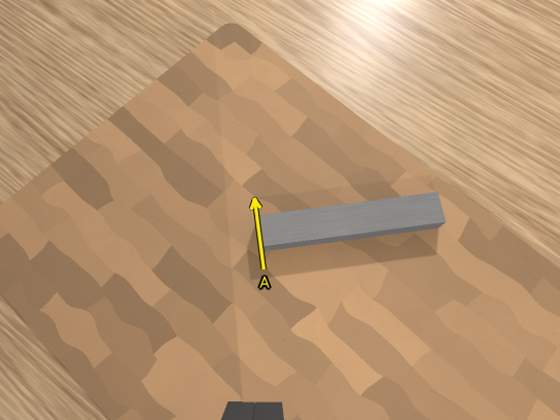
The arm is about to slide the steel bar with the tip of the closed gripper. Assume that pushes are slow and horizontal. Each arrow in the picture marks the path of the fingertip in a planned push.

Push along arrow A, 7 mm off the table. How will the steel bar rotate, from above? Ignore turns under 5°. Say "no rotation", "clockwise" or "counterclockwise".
clockwise
